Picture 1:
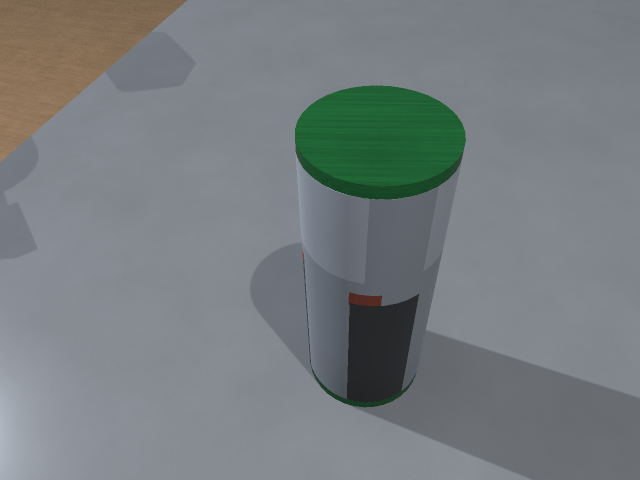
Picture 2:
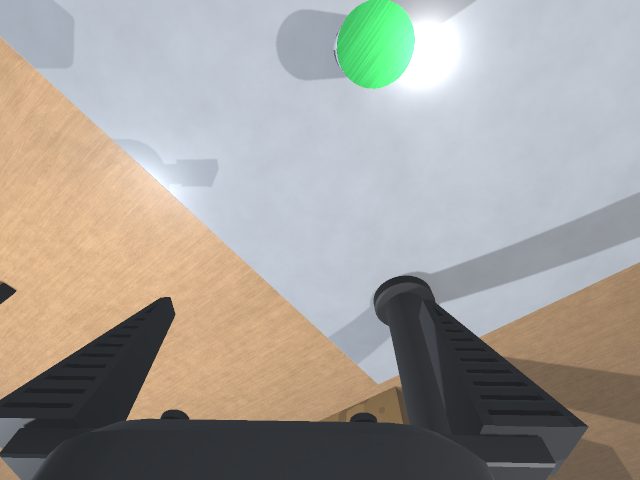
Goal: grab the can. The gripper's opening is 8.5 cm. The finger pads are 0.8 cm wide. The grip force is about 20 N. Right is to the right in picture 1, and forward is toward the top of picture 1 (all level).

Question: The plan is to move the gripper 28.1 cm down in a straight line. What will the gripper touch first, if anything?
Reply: The can
